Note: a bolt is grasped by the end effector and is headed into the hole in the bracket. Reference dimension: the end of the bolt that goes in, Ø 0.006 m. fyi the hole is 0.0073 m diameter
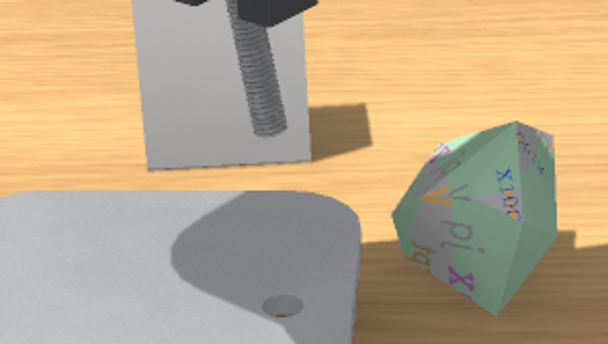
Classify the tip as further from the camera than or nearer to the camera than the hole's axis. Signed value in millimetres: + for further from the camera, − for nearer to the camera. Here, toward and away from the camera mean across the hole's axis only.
-0.1

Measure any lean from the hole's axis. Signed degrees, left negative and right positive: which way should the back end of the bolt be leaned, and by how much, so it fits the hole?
+7.8°

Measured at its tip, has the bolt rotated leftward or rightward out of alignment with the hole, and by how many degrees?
Rightward, 7.8°

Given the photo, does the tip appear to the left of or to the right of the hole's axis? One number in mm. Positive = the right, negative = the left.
-0.1

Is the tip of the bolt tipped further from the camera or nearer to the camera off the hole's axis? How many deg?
nearer, 3.2°

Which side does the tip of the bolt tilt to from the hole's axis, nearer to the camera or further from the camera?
nearer

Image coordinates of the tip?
(271, 130)

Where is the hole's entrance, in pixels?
(282, 305)

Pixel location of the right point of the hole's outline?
(303, 304)

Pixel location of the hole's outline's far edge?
(282, 294)

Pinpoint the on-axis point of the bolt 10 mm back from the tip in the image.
(259, 76)

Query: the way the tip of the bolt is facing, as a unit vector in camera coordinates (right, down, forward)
[0.21, 0.93, 0.30]

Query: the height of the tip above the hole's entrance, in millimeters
34.4 mm

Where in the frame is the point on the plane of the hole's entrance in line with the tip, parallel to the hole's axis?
(282, 306)

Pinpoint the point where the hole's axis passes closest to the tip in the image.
(271, 130)
